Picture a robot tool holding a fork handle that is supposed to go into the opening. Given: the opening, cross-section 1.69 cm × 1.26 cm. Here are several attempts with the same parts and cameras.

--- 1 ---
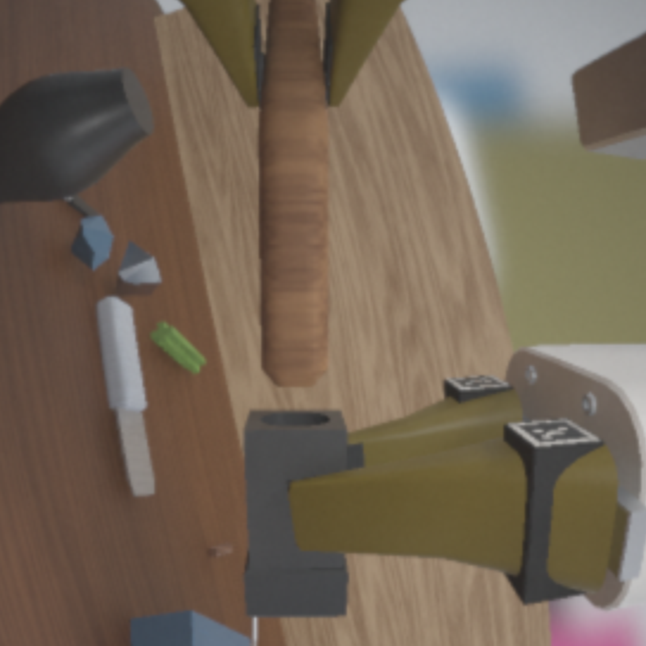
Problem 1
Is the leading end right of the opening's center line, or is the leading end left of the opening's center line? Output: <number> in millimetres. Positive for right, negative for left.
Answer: 0
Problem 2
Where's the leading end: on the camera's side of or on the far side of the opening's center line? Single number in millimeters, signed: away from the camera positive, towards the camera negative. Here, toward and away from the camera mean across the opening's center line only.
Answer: 0
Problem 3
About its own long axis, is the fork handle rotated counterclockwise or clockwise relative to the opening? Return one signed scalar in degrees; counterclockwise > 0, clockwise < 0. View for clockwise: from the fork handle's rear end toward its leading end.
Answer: 0
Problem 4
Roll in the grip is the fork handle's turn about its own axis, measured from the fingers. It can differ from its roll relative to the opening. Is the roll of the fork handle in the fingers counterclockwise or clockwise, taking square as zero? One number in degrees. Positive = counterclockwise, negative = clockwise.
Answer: 0
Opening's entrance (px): [295, 418]
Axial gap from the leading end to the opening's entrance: 8 mm

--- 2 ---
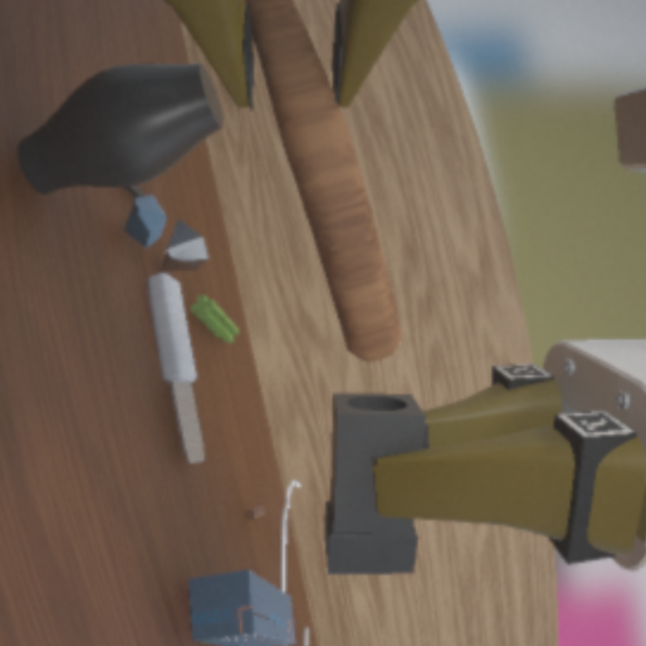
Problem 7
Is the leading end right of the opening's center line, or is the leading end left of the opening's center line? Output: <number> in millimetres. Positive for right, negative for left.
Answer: 0
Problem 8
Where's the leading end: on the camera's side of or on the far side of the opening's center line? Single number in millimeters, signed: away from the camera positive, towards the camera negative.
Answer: 2
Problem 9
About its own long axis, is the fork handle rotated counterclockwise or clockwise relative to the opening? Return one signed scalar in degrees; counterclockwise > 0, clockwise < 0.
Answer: 6
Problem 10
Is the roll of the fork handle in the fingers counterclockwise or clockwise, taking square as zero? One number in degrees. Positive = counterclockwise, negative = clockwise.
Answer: 8
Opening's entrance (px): [377, 403]
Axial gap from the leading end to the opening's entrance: 14 mm

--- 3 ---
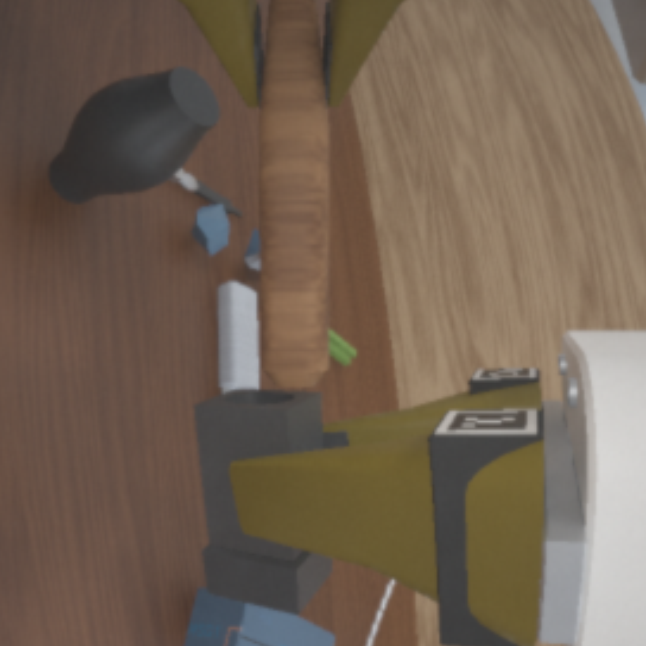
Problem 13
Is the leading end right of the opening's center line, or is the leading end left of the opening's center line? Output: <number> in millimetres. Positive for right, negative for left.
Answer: 9
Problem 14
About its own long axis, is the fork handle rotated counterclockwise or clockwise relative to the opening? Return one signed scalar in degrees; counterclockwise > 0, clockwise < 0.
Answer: 18
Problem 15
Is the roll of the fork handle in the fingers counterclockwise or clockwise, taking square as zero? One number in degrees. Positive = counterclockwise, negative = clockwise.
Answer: -7
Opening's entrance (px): [258, 397]
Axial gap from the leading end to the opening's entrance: 2 mm
